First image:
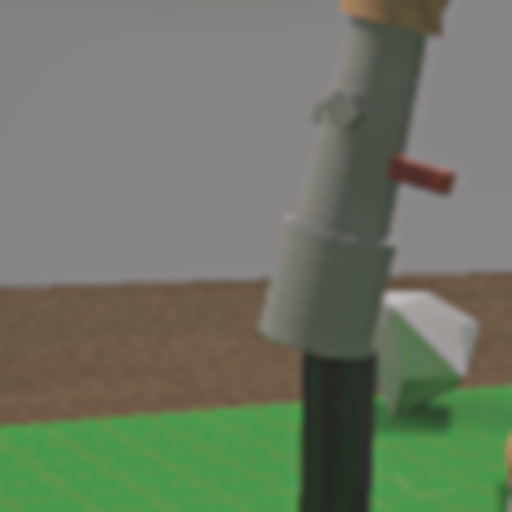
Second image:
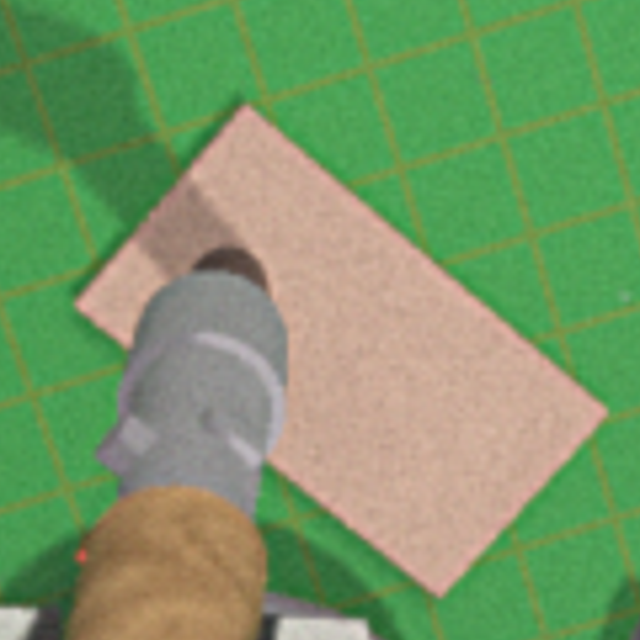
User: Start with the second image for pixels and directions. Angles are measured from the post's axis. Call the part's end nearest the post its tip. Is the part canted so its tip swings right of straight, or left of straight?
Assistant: Right
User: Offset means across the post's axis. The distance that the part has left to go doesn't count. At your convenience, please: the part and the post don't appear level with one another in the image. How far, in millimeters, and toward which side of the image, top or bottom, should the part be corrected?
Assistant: Toward the bottom, 5 mm
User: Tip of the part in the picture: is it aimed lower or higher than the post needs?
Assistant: higher
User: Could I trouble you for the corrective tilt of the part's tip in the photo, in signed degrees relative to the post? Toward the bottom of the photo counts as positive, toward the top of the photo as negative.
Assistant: +11°
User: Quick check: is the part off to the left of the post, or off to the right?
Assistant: It's off to the left.
